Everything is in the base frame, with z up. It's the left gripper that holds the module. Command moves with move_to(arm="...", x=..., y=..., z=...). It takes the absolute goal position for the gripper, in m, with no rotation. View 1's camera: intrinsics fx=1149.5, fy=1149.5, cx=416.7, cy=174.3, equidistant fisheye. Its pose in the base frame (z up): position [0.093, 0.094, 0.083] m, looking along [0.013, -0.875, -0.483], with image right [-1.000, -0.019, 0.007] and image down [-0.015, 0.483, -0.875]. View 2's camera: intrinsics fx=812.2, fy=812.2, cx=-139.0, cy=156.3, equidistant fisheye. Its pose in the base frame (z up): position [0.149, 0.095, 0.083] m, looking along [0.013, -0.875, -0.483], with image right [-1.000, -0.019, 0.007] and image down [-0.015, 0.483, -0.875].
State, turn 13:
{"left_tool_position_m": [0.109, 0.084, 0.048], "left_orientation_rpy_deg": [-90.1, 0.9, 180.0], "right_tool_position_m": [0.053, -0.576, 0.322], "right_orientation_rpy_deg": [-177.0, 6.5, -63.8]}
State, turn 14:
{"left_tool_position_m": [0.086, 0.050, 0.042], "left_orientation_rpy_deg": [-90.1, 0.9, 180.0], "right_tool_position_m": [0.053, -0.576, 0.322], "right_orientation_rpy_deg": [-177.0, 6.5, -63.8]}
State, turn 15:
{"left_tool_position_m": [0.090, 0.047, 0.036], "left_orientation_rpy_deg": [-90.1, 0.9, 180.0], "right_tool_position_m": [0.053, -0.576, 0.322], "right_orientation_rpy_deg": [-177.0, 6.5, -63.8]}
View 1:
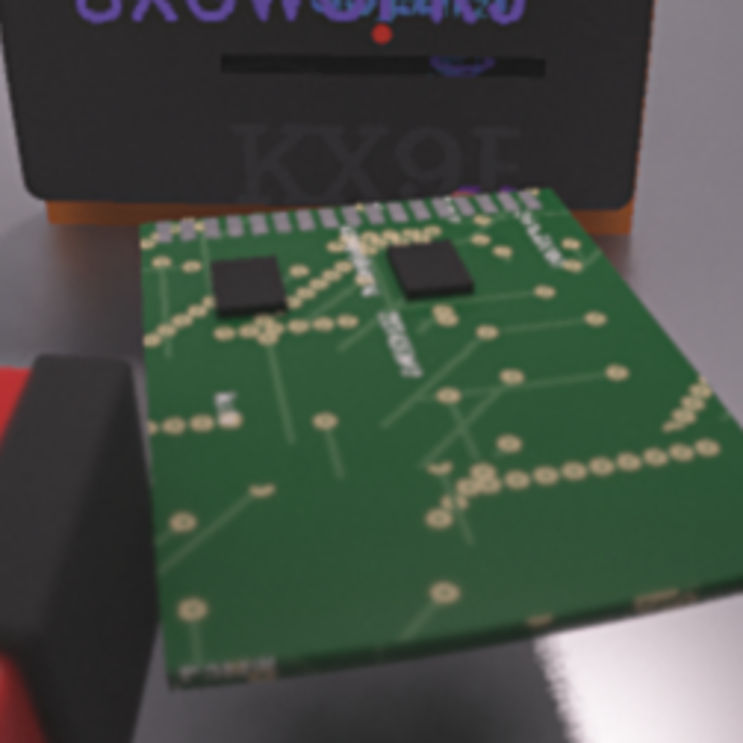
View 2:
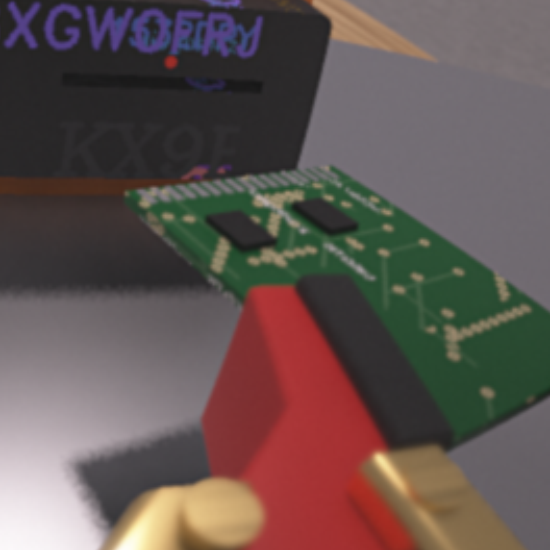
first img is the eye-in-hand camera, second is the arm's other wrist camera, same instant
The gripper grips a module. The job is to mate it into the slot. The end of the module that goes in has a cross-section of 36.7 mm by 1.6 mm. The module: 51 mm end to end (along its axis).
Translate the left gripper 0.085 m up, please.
move_to(arm="left", x=0.090, y=0.047, z=0.121)
